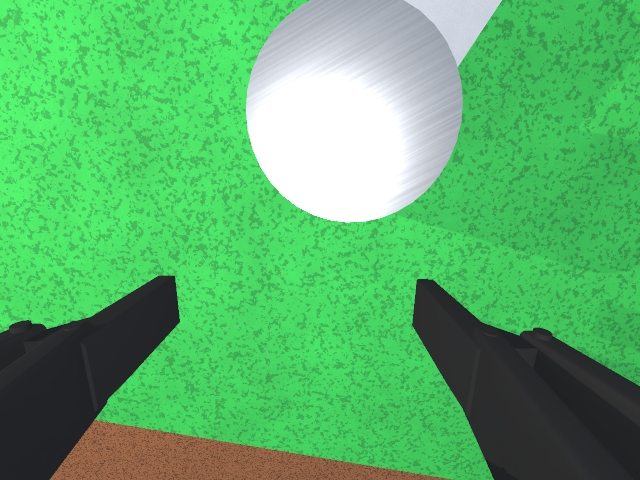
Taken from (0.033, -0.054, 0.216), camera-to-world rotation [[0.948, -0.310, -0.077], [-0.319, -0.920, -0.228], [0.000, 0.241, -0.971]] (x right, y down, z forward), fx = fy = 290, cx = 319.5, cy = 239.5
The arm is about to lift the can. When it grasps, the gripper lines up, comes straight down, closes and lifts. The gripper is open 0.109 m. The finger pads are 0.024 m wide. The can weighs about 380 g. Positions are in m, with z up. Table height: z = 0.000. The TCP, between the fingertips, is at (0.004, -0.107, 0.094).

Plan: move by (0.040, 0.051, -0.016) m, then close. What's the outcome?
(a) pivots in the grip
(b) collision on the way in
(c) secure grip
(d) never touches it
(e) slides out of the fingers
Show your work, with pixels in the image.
Open fingertips: (224, 161) and (459, 165)
Their height above the table: 0.077 m
Way in: clear.
The fingers overlap it by 0.033 m from their tips.
Width at the pads: 0.072 m
Once gripped, the pads press on it about 5° from head-on.
Weight: about 380 g
Center of mass: (342, 134), 0.016 m horizontally from the middle of where it's gripped
The pads can hold that.
Answer: c
